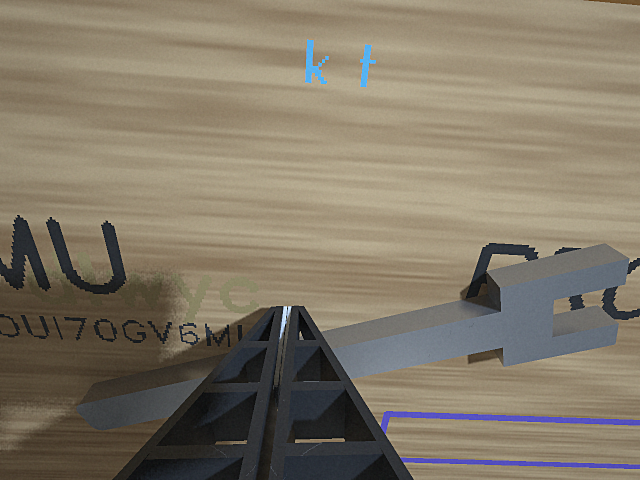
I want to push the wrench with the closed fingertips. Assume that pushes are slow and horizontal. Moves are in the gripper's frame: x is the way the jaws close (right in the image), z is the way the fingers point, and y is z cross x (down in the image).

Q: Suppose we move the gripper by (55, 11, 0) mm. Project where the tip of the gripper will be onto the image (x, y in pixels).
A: (456, 339)

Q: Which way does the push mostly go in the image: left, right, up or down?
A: right

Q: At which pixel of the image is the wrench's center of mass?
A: (351, 351)

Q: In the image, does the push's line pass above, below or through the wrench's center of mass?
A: Above it

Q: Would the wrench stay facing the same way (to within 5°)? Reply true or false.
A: false

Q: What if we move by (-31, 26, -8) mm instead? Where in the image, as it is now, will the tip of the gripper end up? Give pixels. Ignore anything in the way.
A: (196, 395)

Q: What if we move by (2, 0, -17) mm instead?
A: (289, 356)

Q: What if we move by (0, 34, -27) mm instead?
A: (288, 468)

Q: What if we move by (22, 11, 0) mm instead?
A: (356, 340)
